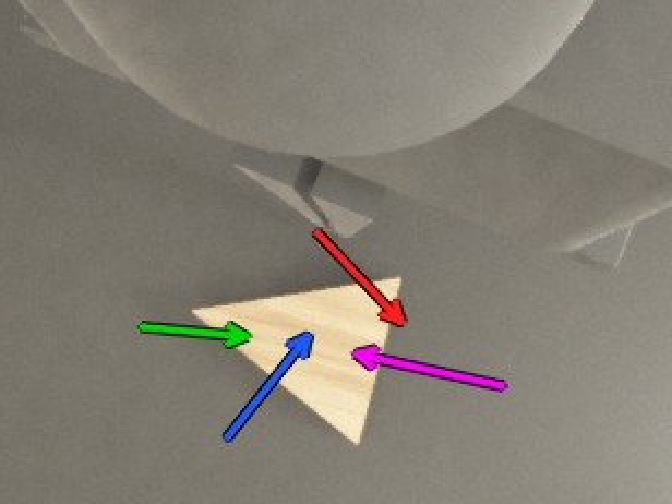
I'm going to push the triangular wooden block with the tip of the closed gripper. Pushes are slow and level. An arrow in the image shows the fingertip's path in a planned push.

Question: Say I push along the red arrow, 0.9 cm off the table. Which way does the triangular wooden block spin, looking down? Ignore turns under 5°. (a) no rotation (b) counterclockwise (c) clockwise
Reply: c
